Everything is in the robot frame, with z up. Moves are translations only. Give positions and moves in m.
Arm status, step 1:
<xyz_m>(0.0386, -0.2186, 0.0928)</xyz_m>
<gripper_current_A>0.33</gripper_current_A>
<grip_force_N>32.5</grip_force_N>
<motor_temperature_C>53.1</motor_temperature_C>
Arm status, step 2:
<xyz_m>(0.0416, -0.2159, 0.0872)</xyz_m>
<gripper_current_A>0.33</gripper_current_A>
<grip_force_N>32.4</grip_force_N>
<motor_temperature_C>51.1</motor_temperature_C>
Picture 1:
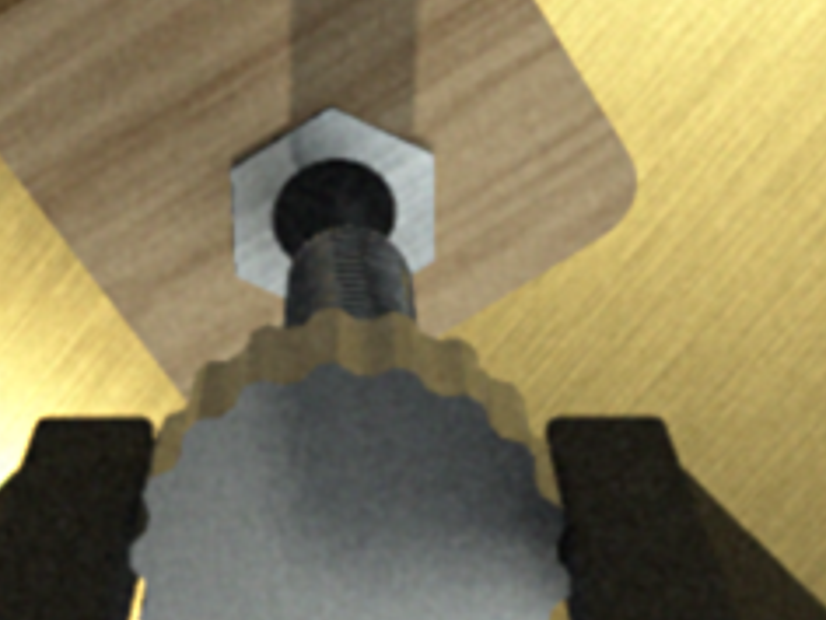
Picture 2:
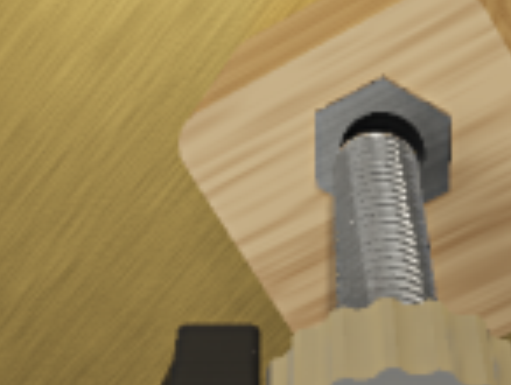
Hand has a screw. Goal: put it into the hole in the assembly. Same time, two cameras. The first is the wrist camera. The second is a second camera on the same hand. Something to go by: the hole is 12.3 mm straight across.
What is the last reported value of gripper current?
0.33 A
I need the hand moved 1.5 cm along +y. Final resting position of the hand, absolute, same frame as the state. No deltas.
(0.0416, -0.2009, 0.0872)
